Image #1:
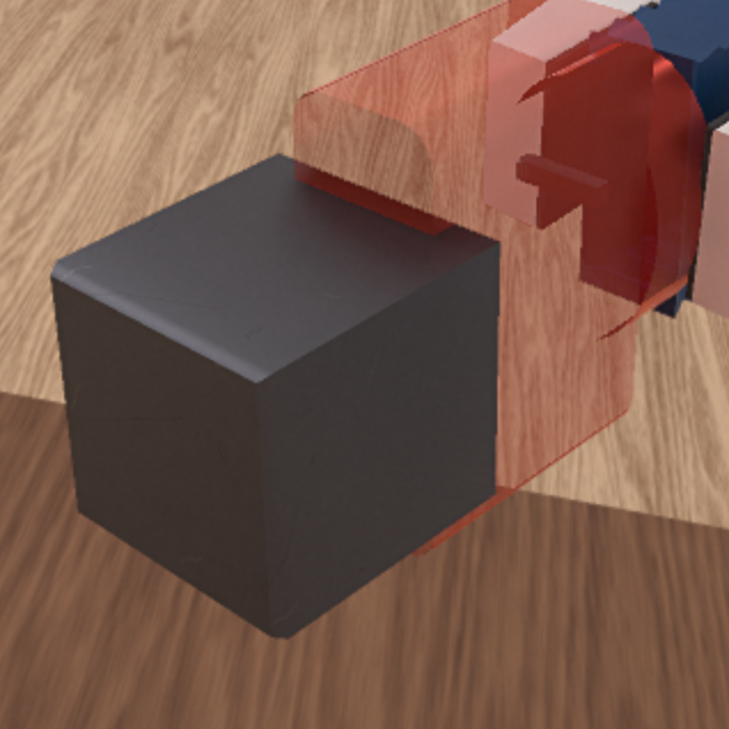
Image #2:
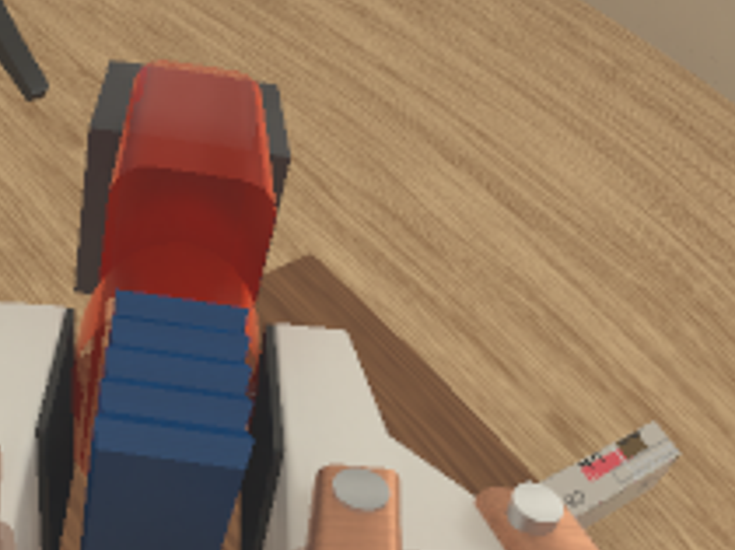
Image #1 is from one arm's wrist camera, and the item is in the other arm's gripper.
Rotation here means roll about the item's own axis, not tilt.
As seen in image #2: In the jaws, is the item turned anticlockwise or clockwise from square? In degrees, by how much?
clockwise, 4.3 deg
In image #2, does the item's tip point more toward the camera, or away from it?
away
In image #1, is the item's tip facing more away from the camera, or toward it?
toward
